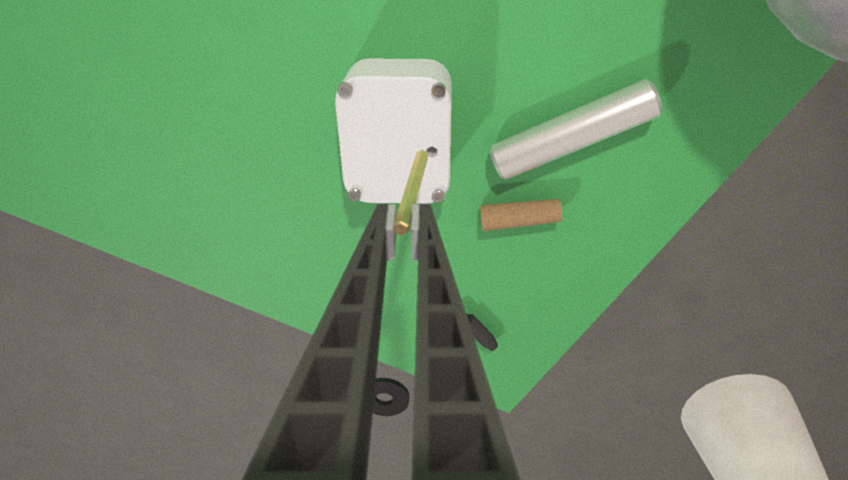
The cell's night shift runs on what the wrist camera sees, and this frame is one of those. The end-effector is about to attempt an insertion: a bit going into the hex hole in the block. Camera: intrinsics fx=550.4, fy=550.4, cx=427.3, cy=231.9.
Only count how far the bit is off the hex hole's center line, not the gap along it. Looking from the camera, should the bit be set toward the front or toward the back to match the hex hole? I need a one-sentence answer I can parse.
It should be set toward the back.
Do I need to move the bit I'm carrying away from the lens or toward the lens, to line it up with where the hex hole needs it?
I need to move it away from the lens.
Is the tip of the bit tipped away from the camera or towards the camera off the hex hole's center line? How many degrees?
away, 0.1°
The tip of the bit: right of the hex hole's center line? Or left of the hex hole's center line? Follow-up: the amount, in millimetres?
left, 4.1 mm
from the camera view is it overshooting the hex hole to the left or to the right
to the left
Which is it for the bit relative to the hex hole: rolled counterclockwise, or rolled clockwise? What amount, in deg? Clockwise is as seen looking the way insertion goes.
clockwise, 0.5°
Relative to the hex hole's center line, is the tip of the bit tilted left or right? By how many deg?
right, 3.6°
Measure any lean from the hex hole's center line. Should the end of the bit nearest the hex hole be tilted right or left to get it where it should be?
left
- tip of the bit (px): (422, 155)
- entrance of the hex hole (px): (432, 152)
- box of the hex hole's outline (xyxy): [426, 146, 437, 157]
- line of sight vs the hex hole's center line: 24.4°
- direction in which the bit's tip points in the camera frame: [0.11, -0.53, 0.84]
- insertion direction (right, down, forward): [0.05, -0.54, 0.84]
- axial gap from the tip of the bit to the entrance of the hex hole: 30.0 mm
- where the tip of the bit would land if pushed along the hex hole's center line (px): (425, 127)
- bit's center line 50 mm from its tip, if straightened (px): (413, 216)
